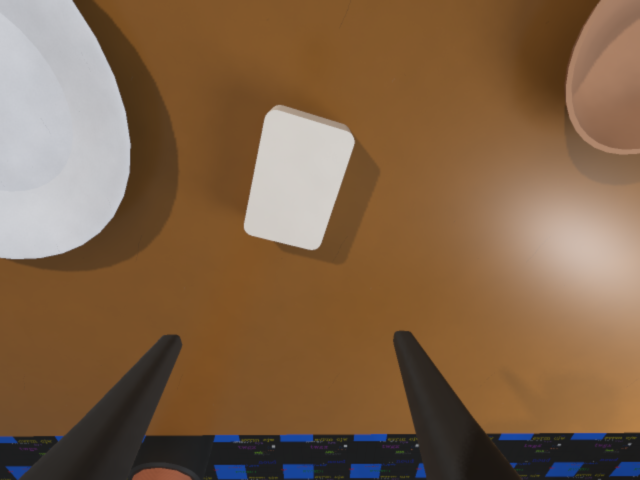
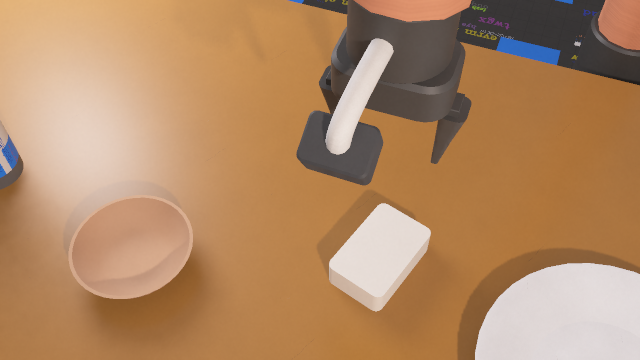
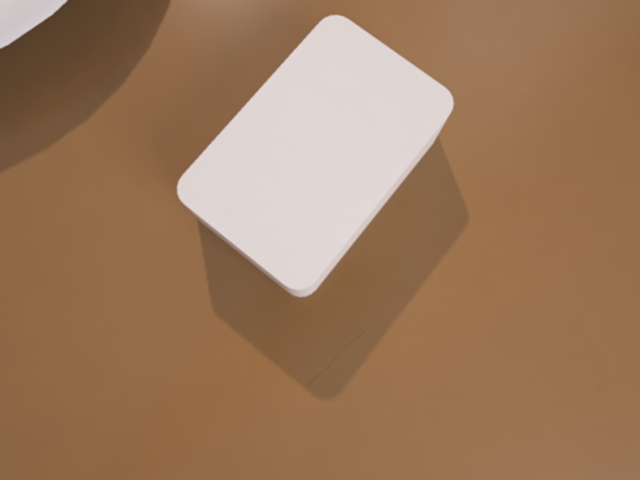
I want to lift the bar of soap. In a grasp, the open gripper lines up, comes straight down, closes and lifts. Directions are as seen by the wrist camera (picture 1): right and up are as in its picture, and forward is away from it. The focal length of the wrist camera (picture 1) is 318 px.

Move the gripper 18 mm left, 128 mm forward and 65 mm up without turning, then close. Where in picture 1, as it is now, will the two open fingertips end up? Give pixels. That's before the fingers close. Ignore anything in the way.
(235, 191) and (326, 189)

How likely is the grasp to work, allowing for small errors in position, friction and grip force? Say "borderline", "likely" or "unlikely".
unlikely

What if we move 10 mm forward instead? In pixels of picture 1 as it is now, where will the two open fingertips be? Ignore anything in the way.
(194, 330) and (386, 327)

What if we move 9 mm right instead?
(210, 340) and (422, 337)
